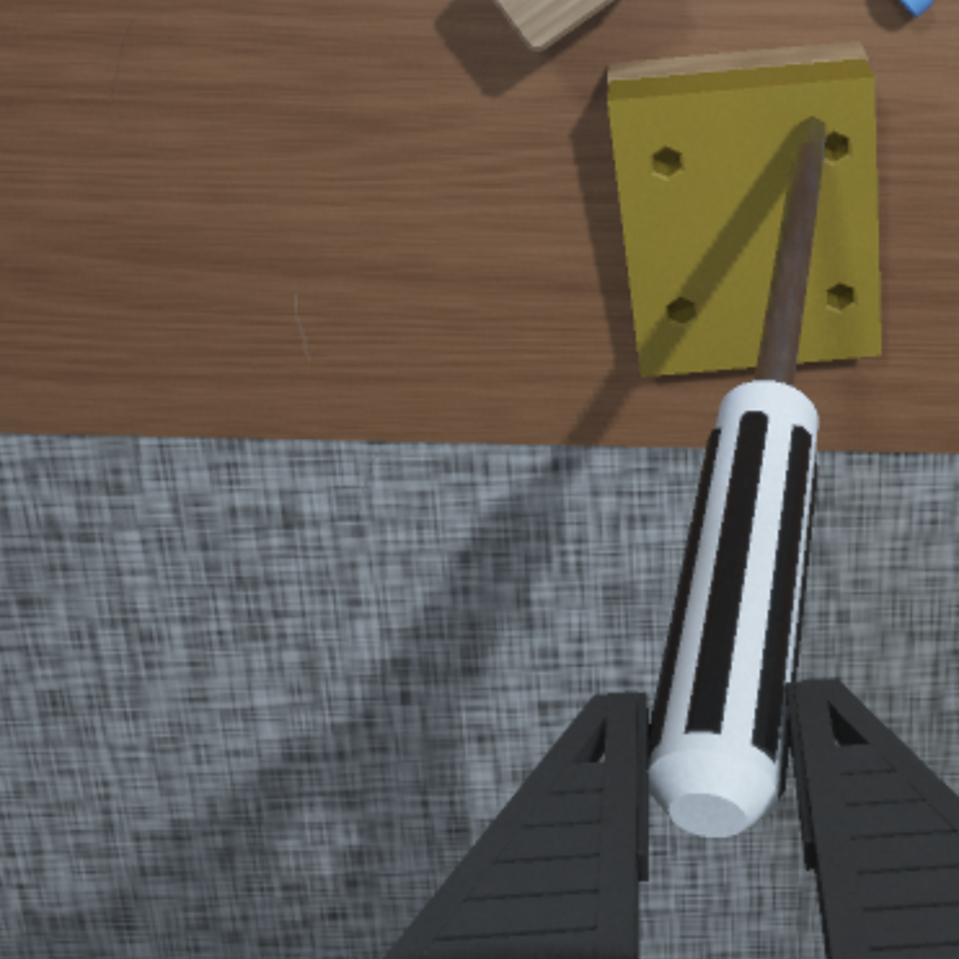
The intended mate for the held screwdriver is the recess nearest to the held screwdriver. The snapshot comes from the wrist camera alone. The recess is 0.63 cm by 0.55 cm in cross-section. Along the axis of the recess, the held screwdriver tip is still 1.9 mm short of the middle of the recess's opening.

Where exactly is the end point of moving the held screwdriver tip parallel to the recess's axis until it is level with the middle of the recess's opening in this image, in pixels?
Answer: (811, 124)
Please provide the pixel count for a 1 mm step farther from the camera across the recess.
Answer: 4.6
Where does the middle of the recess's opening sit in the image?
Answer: (834, 148)
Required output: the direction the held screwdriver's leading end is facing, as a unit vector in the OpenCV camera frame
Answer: [0.14, -0.57, 0.81]
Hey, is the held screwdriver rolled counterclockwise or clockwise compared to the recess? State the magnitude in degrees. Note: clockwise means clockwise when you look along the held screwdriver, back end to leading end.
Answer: clockwise, 2°
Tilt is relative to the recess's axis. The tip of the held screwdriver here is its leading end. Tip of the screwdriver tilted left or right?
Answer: Right
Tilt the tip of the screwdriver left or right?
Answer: Left
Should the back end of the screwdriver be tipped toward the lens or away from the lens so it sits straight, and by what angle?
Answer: Toward the lens, 6°
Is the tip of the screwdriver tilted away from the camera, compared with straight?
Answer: No
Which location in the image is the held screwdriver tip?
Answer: (812, 128)
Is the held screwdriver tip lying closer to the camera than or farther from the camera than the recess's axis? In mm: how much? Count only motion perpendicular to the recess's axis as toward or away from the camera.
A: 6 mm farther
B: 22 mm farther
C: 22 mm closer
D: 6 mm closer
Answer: D
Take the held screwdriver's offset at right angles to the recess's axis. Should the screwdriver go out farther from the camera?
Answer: Yes
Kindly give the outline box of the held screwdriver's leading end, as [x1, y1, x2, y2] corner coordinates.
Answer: [799, 115, 826, 140]
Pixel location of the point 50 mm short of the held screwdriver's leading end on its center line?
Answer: (789, 282)
